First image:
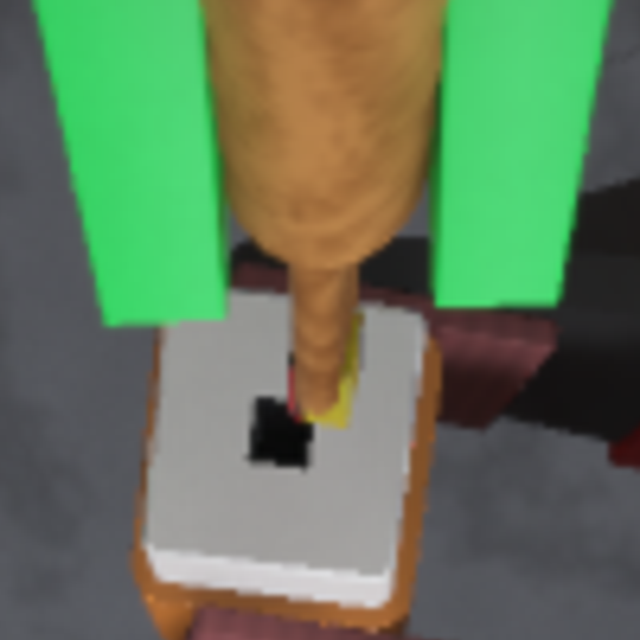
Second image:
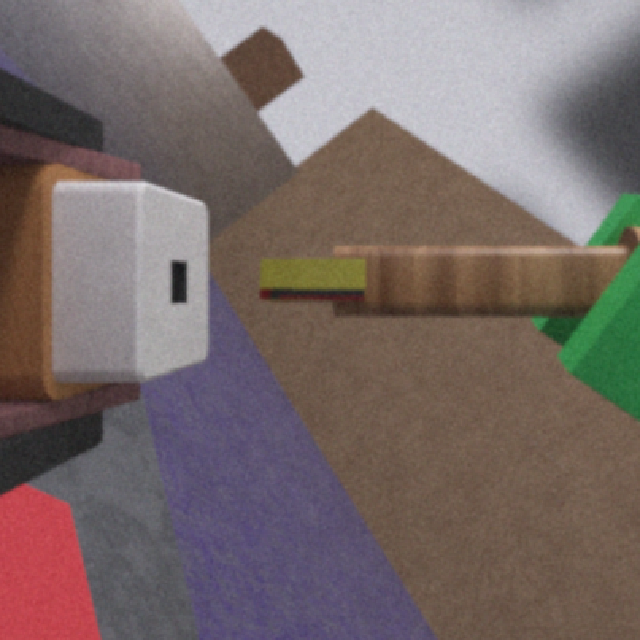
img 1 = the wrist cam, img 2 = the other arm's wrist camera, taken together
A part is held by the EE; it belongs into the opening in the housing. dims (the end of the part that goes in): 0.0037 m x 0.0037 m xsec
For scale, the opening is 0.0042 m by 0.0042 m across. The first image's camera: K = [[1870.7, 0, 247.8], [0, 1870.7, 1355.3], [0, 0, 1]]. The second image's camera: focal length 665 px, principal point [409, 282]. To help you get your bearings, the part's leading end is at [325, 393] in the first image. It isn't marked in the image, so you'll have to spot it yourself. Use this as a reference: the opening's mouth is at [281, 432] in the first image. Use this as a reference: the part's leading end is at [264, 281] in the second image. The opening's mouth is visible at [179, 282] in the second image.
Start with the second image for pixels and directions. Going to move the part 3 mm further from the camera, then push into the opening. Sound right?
Not yet. Roll the part 5.9° anticlockwise, as seen from its tail end. Then make that move, and slide it straight in.

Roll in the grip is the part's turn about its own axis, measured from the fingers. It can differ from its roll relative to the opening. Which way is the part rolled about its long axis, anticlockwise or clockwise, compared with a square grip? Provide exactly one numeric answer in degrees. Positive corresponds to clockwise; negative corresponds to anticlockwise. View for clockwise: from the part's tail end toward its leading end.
+14.8
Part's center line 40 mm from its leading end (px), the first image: [325, 75]
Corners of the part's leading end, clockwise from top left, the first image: [303, 355], [360, 369], [347, 431], [289, 417]
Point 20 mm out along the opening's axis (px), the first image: [270, 323]
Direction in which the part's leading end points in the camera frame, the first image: [0.04, -0.17, 0.98]
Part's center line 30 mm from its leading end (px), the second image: [588, 281]
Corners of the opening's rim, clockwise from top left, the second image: [170, 260], [187, 261], [187, 303], [170, 304]
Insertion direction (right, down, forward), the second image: [-1.00, 0.00, 0.03]
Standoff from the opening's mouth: 9 mm
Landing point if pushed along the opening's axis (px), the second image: [166, 281]
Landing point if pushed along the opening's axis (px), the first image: [326, 439]

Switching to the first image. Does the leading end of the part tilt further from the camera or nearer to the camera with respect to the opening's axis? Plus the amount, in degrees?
Further, 0.1°

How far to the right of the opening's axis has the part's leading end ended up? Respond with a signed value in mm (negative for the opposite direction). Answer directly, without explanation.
+3
